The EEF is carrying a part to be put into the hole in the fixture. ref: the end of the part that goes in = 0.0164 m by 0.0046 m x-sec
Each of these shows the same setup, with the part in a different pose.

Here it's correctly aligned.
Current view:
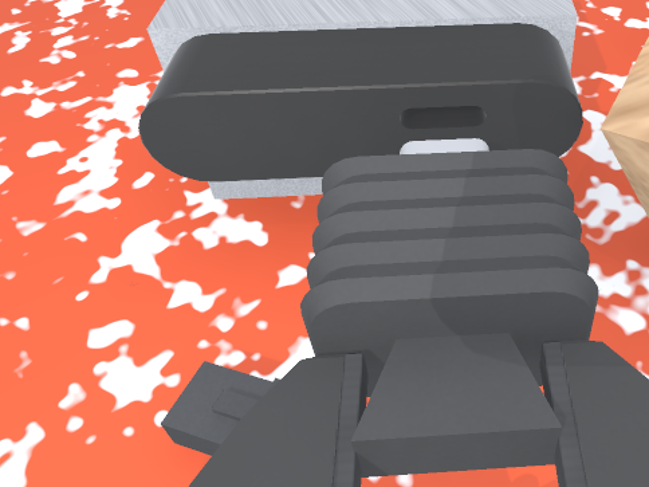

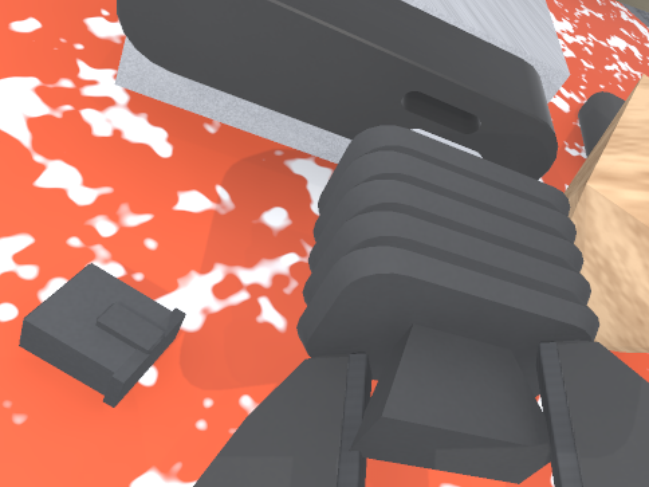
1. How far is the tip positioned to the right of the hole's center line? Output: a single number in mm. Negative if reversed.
0.0
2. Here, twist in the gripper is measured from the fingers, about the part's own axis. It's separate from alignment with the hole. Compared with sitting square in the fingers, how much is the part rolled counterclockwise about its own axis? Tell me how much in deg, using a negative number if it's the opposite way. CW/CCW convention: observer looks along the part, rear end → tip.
-30
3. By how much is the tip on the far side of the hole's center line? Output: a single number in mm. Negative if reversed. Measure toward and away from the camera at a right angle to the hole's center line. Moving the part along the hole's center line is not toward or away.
0.0
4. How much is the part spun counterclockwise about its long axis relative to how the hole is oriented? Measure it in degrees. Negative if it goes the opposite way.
0

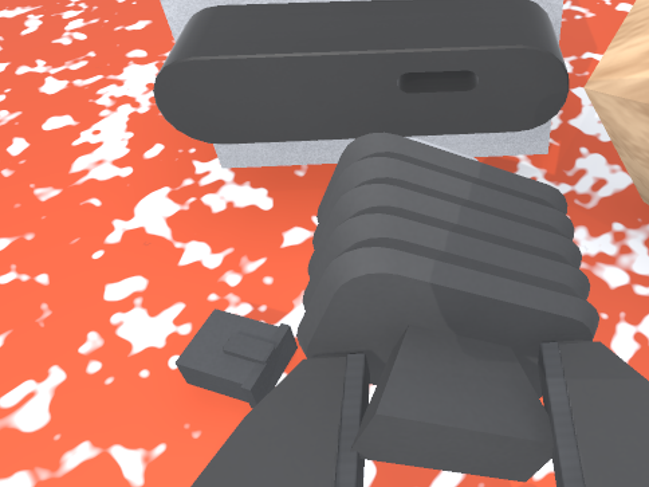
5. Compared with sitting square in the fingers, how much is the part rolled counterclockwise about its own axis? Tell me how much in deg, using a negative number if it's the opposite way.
-26
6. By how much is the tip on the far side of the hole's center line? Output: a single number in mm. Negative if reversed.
2.3
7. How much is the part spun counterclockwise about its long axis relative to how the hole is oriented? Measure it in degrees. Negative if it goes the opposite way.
-26

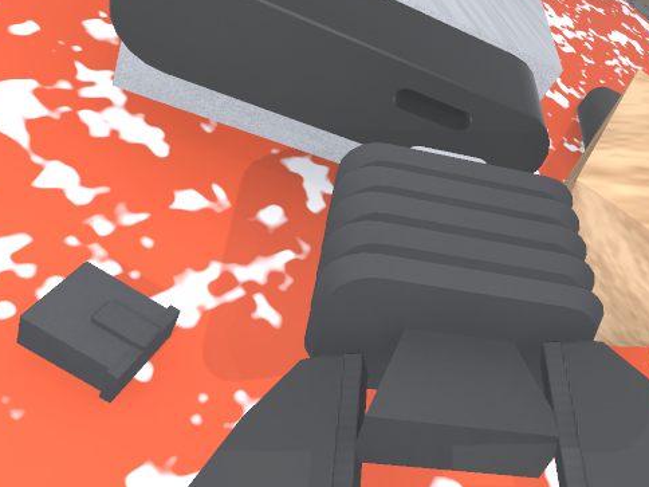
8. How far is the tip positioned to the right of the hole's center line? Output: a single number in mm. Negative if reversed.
2.3
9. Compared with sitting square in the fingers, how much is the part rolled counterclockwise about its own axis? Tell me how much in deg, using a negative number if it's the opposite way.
-17
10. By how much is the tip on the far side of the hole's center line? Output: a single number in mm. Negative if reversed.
2.8
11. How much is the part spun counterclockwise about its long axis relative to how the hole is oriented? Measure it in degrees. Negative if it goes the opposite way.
12

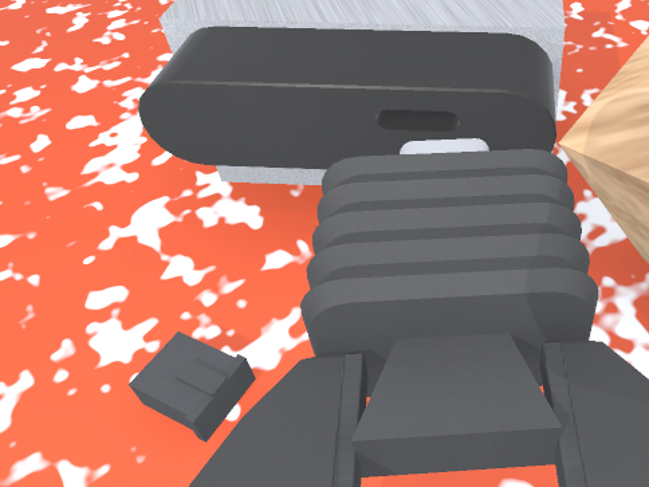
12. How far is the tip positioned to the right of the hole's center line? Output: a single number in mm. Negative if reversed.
6.1
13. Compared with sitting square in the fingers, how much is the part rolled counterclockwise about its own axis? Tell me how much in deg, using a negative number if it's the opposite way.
0
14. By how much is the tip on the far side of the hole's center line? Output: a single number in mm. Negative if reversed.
-3.9
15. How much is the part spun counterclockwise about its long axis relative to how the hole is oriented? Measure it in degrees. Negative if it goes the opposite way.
0

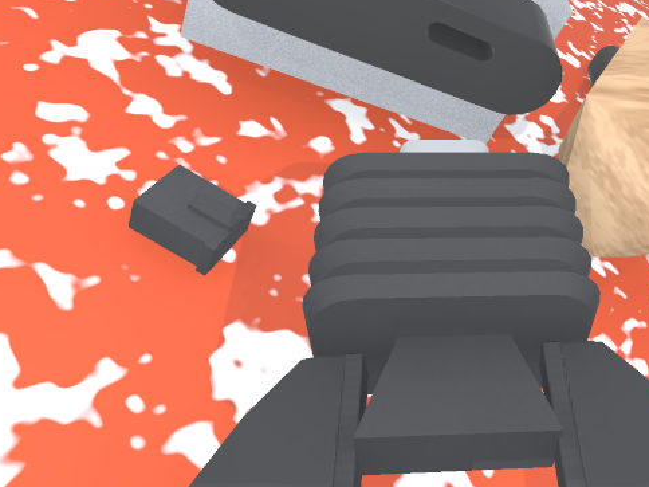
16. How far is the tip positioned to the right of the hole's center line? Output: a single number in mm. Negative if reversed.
-4.8
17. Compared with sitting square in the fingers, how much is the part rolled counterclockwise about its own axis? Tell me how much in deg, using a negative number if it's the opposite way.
-3
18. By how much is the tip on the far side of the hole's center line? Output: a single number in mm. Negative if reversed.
-0.4
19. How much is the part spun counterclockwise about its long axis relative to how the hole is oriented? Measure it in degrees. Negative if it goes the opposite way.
24

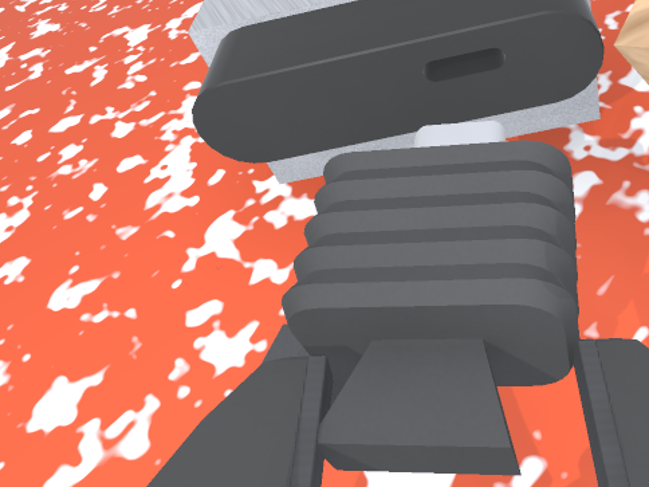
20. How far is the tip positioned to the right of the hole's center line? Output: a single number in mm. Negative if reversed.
-1.9
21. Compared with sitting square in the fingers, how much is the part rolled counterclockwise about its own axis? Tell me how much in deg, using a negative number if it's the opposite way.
10
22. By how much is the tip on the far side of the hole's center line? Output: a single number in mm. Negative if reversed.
0.9
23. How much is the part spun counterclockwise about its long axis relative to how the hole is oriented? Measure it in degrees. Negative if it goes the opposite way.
-2

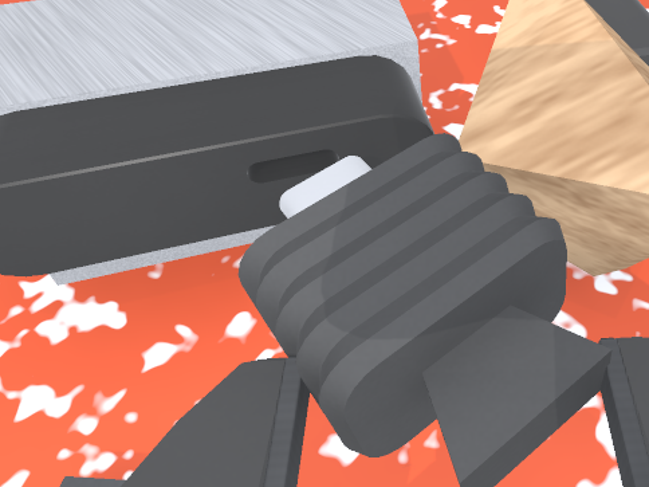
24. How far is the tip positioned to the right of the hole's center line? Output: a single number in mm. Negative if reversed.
4.2
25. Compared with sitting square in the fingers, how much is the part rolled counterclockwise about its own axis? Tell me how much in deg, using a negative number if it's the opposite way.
6
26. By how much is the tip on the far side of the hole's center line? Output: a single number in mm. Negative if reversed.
-4.2
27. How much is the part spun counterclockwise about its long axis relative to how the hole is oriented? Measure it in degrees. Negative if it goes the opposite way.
6
